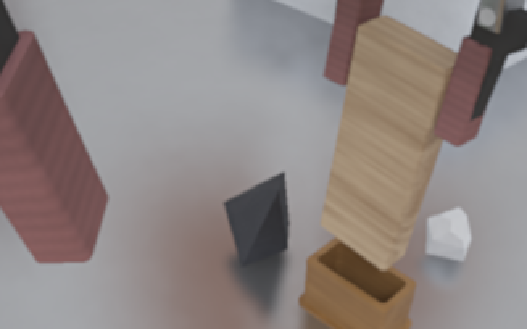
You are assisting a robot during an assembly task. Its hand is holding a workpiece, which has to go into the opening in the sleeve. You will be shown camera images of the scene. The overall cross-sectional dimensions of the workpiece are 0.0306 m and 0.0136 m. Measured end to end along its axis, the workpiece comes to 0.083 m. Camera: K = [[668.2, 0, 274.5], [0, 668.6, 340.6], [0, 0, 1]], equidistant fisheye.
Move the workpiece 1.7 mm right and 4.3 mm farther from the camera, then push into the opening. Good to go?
Not yet. That move goes the wrong way. Swing the workpiece's tail end 5 degrees left and 3 degrees farther from the camera, pivoting on its tip. Shift the workpiece 1.7 mm right and 4.3 mm closer to the camera. Then push it straight in.
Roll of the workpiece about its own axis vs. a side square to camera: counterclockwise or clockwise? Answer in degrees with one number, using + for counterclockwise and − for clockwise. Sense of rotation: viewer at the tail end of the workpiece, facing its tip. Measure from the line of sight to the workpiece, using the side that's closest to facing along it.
-28
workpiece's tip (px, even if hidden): (361, 239)
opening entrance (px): (361, 271)
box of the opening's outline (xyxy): [315, 240, 408, 305]
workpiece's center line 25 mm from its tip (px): (375, 189)
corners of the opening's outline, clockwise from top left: (315, 259), (340, 240), (408, 283), (383, 305)
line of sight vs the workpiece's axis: 45 degrees
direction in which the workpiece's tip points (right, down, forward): [-0.09, 0.56, 0.82]
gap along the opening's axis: 11.5 mm
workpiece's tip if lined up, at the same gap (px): (365, 248)
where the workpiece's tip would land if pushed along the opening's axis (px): (358, 262)
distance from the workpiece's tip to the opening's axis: 4.7 mm
